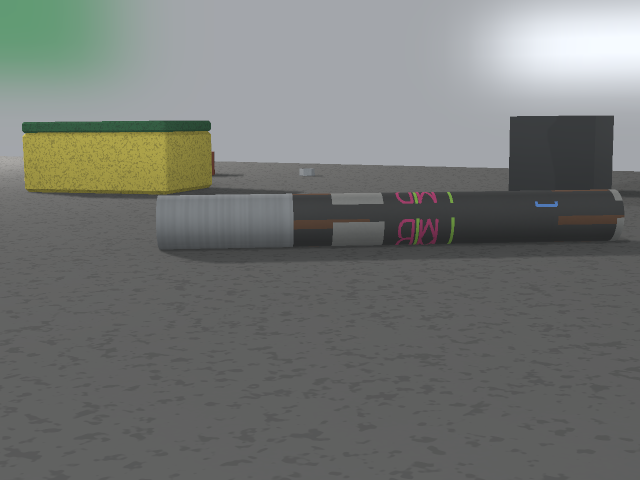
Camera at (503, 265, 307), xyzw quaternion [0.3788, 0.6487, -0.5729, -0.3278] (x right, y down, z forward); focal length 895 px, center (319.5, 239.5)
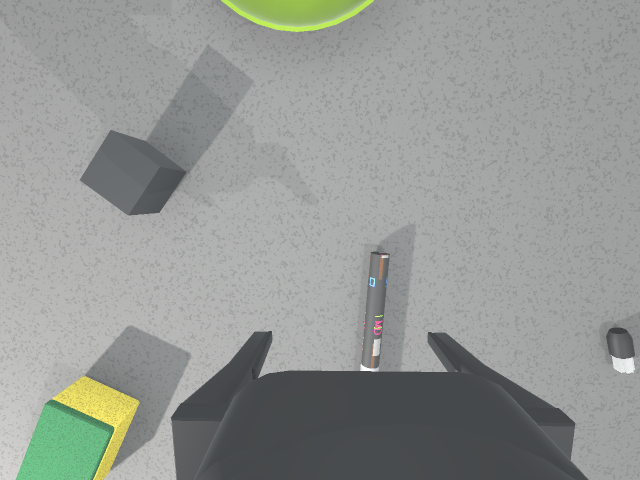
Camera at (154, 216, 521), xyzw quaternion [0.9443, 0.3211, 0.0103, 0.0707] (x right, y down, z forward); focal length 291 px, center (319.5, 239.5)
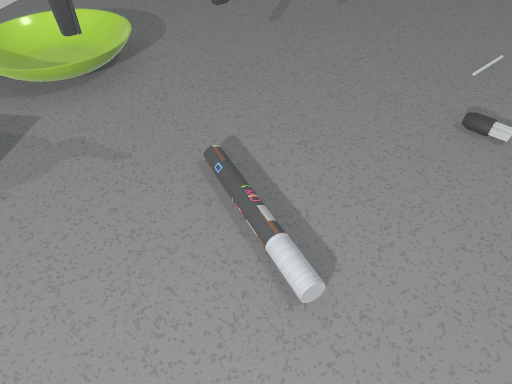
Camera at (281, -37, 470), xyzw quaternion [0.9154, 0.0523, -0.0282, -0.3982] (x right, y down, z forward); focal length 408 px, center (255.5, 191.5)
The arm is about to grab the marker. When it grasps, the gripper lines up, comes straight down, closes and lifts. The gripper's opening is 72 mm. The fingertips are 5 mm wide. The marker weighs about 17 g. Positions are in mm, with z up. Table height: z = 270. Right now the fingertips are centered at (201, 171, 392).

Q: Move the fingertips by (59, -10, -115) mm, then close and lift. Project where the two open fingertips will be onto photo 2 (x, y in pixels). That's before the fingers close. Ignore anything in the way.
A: (344, 322) and (427, 322)

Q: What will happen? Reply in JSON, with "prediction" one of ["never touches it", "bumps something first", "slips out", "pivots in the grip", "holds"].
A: {"prediction": "holds"}
